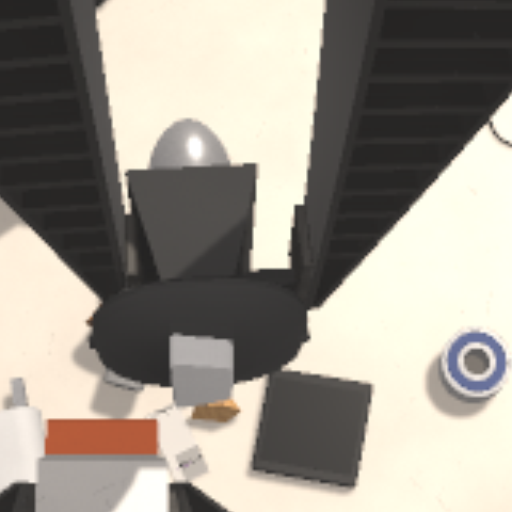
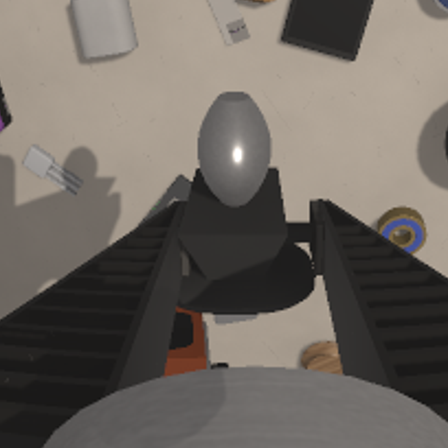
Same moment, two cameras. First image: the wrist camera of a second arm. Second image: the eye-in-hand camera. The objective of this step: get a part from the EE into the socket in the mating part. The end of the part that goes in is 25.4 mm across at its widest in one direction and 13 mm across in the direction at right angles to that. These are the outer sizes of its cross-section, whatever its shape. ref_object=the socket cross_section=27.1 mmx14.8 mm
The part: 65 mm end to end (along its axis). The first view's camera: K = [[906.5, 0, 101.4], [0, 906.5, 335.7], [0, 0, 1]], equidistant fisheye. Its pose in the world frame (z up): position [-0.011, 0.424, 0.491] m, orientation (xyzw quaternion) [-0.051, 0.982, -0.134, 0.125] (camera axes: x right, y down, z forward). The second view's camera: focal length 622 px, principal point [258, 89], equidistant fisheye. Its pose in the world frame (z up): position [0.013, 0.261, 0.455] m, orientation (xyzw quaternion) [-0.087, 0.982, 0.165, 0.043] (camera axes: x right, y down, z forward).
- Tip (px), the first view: [202, 386]
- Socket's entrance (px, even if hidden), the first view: [101, 445]
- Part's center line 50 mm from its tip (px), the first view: [190, 190]
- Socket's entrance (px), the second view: [169, 329]
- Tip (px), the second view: [237, 304]
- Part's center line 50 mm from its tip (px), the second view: [234, 148]
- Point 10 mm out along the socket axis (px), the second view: [168, 303]
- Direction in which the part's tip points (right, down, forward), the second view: [0.01, 0.99, 0.17]
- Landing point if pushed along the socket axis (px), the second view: [237, 335]
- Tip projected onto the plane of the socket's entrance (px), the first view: [205, 437]
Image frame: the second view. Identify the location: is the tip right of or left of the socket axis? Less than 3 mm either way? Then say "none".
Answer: Right
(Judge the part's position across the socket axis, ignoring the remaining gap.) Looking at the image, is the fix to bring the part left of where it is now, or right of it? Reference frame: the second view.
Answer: The fix is to bring it left.
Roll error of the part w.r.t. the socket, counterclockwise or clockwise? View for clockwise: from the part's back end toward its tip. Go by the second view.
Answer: Clockwise
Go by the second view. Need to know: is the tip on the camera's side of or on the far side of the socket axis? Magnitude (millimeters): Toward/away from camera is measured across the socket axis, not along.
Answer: Camera's side, 5 mm
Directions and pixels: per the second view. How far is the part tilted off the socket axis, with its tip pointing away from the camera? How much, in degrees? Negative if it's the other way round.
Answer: -1
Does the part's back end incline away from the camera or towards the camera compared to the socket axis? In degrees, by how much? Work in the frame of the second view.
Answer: Away, 1 deg
